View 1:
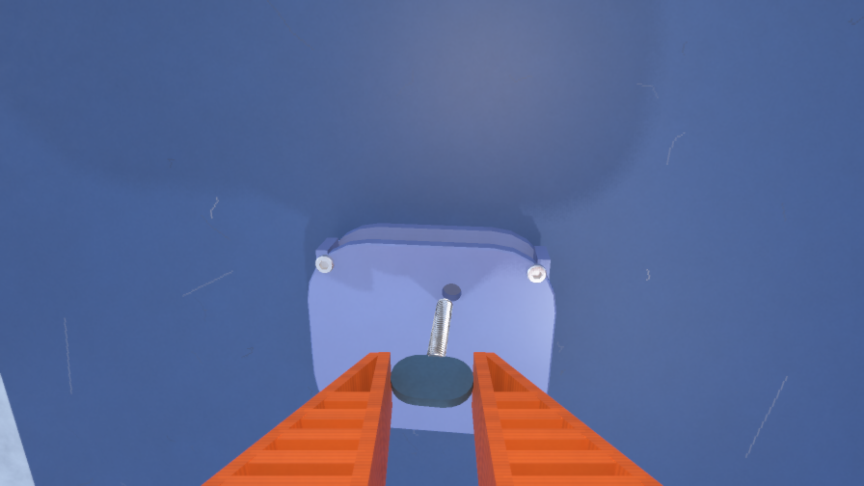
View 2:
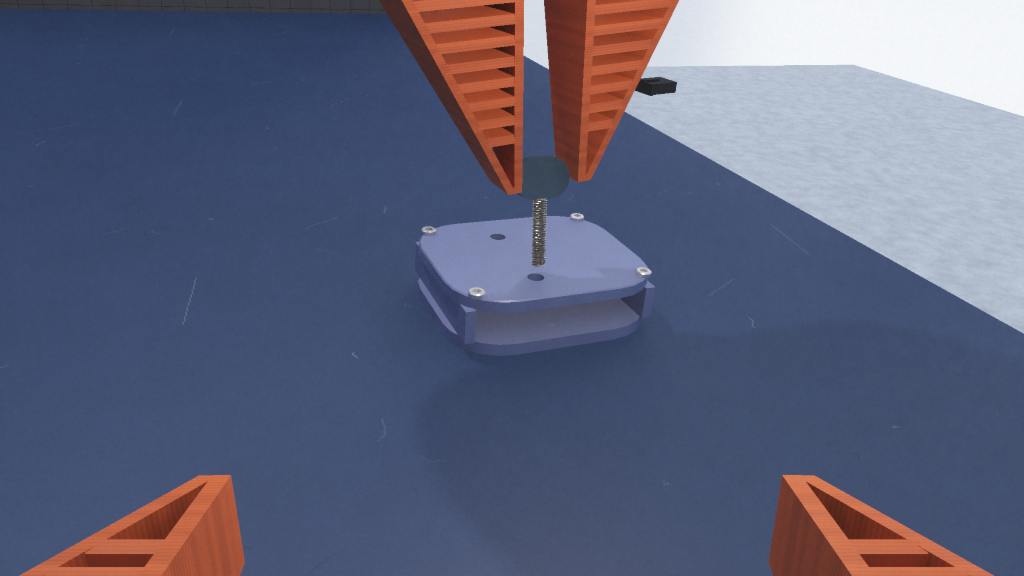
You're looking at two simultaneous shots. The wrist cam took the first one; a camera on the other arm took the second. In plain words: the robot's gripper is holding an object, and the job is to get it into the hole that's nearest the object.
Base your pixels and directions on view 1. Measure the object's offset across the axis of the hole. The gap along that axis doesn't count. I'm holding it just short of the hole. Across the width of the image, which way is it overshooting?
To the left.

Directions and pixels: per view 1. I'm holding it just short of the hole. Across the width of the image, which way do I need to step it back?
To the right.

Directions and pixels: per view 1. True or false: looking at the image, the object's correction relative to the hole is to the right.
True

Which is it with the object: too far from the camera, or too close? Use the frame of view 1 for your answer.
Too far from the camera, 2.2 mm.

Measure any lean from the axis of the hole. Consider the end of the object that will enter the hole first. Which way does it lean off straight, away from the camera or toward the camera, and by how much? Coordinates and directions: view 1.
Toward the camera, 11.6°
